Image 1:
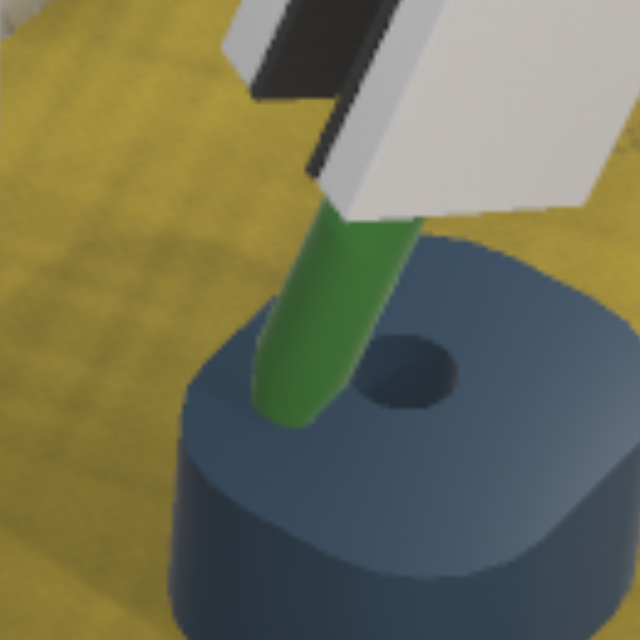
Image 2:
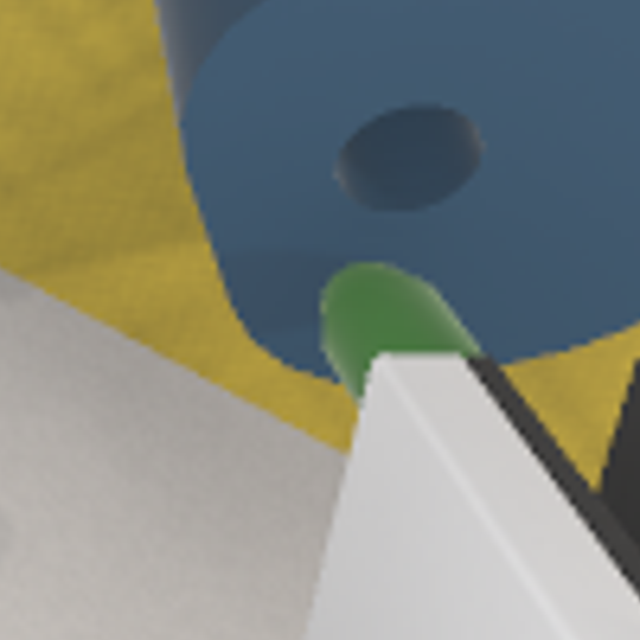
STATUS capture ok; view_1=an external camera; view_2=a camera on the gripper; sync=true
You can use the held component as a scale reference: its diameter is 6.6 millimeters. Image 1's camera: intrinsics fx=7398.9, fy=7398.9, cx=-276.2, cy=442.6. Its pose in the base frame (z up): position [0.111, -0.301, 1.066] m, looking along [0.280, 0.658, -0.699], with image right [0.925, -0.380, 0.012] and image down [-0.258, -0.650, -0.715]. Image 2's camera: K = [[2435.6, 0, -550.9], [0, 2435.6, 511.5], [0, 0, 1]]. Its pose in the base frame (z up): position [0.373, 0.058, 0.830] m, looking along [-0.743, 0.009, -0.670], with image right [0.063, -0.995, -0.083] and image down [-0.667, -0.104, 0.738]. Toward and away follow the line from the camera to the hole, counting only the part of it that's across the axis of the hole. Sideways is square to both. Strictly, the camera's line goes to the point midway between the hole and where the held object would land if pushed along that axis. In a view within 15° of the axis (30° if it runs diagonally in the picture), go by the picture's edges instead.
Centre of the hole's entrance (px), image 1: (403, 371)
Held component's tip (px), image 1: (282, 404)
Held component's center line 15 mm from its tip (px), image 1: (362, 234)
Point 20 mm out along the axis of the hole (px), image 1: (427, 148)
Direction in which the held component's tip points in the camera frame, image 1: [-0.30, 0.73, 0.61]
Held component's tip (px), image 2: (362, 298)
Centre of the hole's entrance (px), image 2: (408, 160)
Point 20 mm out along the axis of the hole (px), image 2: (484, 428)
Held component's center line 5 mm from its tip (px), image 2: (390, 338)
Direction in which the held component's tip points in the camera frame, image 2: [0.02, -0.51, 0.86]
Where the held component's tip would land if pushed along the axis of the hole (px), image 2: (360, 288)
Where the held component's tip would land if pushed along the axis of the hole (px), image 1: (281, 412)

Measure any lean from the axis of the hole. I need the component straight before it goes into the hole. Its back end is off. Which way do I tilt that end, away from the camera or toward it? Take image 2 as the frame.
Away from the camera.

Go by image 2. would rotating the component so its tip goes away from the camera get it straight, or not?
no

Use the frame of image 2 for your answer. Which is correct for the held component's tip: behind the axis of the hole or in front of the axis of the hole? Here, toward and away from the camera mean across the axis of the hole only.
Behind

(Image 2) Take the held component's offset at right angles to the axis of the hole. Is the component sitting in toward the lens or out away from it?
out

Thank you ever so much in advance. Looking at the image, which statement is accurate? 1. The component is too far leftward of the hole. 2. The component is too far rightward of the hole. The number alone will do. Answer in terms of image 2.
1

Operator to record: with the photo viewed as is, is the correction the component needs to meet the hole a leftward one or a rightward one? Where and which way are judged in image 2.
Rightward

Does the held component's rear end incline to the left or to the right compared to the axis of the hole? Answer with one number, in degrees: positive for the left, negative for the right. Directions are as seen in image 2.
-10

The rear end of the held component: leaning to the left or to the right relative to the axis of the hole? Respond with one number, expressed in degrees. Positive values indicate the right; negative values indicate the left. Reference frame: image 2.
+10
